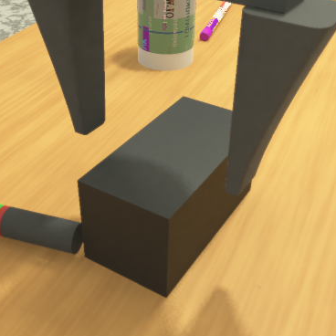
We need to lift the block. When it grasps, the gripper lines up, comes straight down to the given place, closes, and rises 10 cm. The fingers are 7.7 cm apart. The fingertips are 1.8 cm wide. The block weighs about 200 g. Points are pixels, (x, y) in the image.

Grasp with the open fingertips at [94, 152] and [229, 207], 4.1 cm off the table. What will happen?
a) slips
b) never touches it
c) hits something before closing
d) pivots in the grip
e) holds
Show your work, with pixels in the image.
Way in: clear.
The fingers overlap it by 0.7 cm from their tips.
Width at the pads: 4.8 cm
Once gripped, the pads press on it head-on.
Weight: about 200 g
Center of mass: [175, 185], 1.9 cm horizontally from the middle of where it's gripped
The pads can hold that.
Answer: e
